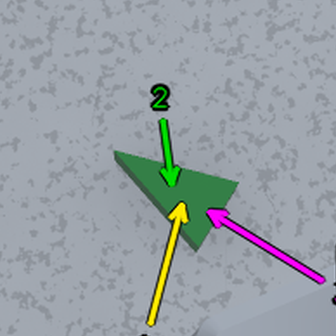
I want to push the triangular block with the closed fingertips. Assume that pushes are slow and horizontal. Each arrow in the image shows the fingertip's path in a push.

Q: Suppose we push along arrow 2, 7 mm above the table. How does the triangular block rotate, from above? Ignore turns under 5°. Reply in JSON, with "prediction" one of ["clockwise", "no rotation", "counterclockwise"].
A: {"prediction": "counterclockwise"}
